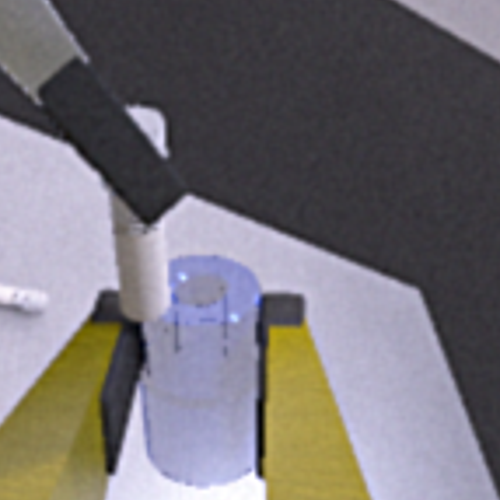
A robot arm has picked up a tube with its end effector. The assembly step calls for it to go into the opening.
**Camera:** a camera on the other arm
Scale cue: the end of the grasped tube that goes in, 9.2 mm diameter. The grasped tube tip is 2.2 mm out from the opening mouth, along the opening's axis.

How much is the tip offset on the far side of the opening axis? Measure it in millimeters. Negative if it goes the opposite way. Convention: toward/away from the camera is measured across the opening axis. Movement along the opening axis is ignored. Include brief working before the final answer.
Tip at (145, 307), opening at (198, 287)
Gap along the axis ≈ 2.2 mm
Pushed straight in, it lands at (146, 316)
Its miss has a component of 24.4 px nearer to the camera
Scale that way ≈ 3.12 px/mm
Offset = 24.4 / 3.12 = 7.8 mm
Answer: -7.8
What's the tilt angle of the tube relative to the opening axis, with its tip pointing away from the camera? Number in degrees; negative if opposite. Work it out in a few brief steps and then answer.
If it were straight, the tube would be seen about 53° from end-on
It's seen about 53° from end-on
Its tail end leans 53 - 53 = 0°
Answer: 0
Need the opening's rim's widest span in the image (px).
51
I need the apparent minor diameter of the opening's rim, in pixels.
30
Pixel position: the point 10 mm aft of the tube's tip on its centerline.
(141, 263)
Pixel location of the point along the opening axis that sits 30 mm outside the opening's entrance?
(191, 152)
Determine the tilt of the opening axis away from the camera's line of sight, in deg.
54
